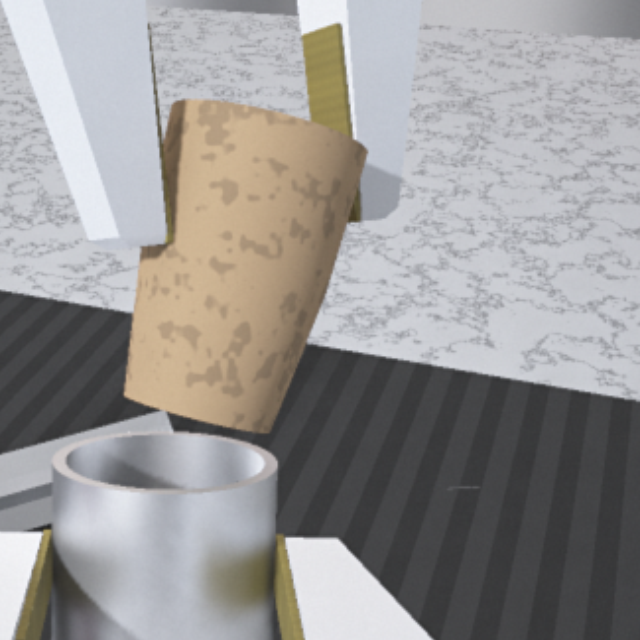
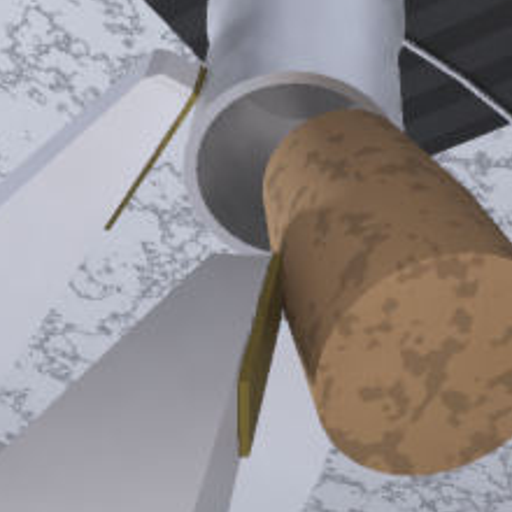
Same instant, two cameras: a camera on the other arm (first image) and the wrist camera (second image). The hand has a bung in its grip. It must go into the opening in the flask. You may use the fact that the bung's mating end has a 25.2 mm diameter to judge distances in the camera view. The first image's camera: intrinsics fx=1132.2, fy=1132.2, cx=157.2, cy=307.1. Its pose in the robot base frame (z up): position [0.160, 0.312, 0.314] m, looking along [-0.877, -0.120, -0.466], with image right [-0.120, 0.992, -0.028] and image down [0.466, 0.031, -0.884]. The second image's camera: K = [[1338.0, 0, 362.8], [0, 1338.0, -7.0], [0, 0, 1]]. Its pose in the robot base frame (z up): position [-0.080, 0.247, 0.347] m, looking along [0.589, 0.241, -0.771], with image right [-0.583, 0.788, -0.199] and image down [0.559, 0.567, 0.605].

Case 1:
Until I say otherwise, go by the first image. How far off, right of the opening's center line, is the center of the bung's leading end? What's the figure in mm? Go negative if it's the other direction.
4.1
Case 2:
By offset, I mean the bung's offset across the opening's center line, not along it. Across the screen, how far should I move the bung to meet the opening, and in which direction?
4.1 mm to the left
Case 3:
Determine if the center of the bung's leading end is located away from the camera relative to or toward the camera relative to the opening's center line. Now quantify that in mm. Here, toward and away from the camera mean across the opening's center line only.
away, 4.6 mm
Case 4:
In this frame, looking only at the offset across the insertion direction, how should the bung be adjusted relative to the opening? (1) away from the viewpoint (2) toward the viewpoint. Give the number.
2
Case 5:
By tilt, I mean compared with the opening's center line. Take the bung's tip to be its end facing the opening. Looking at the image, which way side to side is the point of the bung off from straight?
Left
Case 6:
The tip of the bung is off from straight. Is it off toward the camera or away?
toward
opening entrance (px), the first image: [164, 459]
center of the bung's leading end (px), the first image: [196, 413]
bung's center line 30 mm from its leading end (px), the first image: [252, 193]
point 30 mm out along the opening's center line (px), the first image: [168, 227]
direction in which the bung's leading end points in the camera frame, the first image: [-0.25, 0.97, -0.01]
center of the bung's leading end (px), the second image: [339, 180]
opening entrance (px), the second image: [294, 171]
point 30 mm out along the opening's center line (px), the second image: [284, 310]
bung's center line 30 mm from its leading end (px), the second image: [415, 317]
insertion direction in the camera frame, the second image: [-0.01, -0.38, 0.92]
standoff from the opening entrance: 5.1 mm
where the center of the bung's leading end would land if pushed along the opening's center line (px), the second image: [340, 160]
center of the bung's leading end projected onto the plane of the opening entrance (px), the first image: [196, 450]
